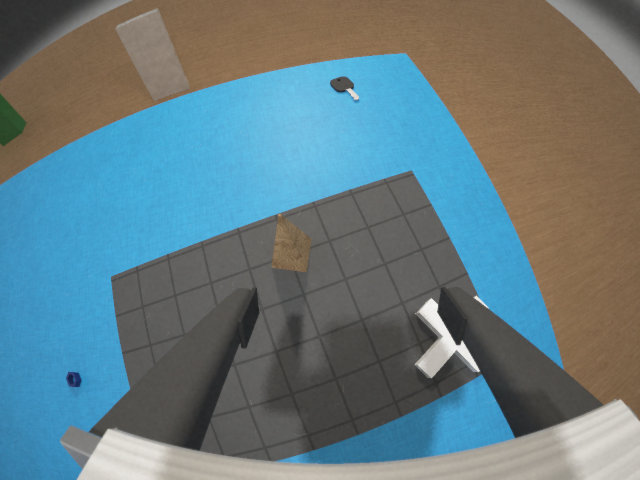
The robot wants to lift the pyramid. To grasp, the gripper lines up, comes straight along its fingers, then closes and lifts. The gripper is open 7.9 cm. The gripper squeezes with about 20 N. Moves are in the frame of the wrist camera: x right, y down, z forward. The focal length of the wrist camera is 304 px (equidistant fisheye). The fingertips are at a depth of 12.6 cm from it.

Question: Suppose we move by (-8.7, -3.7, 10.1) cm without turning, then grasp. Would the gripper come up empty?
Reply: Yes

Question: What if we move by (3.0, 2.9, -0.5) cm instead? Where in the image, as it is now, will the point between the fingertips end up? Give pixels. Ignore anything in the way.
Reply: (416, 365)

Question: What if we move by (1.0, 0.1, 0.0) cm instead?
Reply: (373, 303)
